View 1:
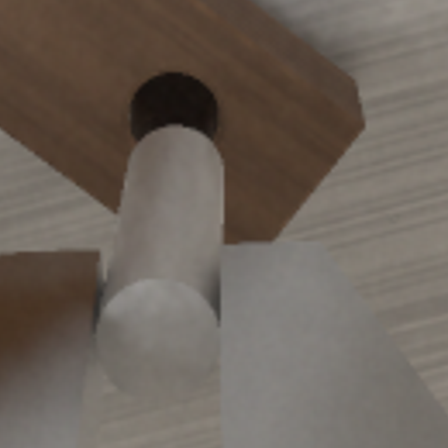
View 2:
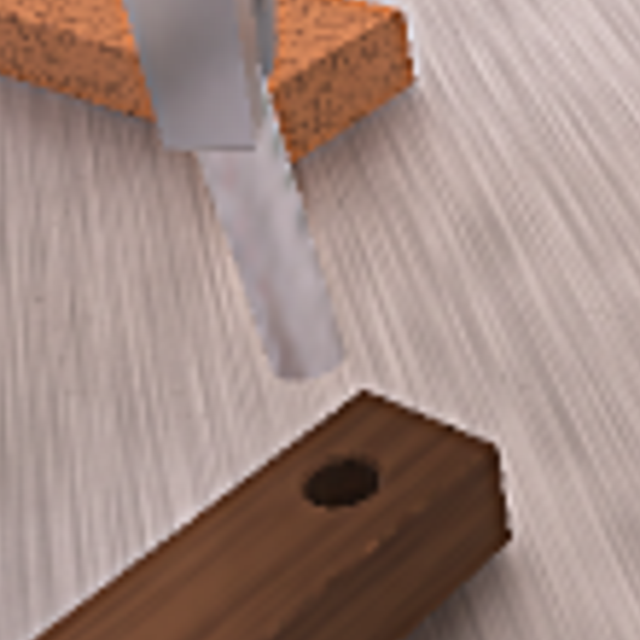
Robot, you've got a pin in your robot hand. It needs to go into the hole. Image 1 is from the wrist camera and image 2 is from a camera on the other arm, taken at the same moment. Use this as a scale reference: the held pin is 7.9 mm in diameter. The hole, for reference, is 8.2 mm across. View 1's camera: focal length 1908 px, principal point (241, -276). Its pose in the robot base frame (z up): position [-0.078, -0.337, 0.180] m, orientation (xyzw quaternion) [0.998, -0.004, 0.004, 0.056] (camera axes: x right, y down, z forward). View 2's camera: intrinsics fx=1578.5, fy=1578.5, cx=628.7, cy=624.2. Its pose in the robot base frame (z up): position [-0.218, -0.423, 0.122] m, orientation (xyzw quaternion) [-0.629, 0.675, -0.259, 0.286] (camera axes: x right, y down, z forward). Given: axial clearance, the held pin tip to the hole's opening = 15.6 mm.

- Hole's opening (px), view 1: (173, 118)

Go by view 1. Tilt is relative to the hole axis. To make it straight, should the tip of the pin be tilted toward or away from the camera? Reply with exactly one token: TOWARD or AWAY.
TOWARD
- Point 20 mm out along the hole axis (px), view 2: (303, 324)
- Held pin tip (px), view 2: (308, 358)

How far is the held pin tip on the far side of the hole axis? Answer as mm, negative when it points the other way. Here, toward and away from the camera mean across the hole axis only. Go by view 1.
-0.5
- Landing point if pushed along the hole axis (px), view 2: (337, 476)
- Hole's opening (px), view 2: (341, 479)
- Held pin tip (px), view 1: (175, 173)
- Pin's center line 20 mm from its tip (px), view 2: (251, 182)
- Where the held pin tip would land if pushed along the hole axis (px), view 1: (180, 113)

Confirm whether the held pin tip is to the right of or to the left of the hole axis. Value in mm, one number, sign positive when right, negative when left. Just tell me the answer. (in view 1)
0.5
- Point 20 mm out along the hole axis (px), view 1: (166, 199)
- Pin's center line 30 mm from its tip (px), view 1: (162, 303)

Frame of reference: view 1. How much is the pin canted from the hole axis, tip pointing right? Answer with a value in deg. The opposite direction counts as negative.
0.5
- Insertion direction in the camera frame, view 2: [0.06, 0.71, 0.70]

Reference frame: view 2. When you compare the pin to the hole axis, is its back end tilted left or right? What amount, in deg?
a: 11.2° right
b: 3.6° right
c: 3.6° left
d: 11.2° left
c

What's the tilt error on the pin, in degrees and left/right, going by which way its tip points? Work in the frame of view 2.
3.6° right
